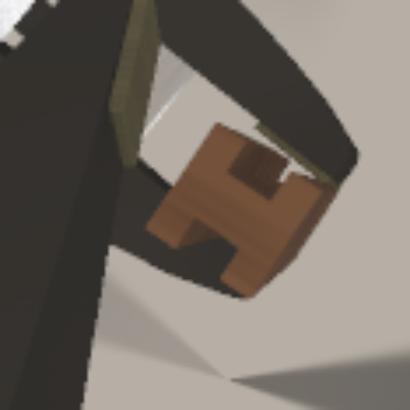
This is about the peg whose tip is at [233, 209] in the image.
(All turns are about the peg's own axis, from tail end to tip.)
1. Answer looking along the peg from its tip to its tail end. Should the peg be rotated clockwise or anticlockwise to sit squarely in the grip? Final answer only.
clockwise
